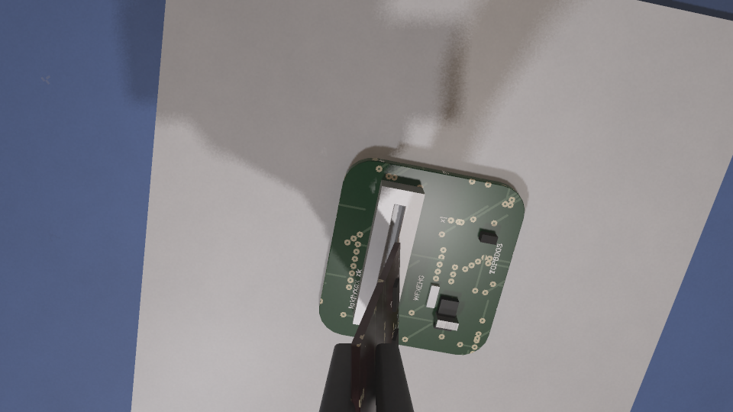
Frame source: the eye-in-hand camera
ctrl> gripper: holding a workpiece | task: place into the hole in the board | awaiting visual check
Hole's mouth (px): (387, 261)
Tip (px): (396, 297)
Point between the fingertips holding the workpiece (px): (366, 371)
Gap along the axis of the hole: 2.9 mm
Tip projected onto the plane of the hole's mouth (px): (395, 292)
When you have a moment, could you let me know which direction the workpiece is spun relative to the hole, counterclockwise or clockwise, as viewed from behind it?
Counterclockwise
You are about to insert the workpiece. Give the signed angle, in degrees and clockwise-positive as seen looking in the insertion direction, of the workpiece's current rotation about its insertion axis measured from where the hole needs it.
-11°
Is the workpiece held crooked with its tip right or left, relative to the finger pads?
Right
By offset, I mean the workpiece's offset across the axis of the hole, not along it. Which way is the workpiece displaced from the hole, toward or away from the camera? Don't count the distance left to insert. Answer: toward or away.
away
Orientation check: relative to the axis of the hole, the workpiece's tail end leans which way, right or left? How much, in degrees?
Left, 9°
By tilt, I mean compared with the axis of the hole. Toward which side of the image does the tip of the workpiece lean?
Right
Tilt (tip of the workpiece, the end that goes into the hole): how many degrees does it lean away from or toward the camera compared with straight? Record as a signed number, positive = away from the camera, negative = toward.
6°
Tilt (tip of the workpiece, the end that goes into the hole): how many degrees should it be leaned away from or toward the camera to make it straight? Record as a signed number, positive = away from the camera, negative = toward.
-6°
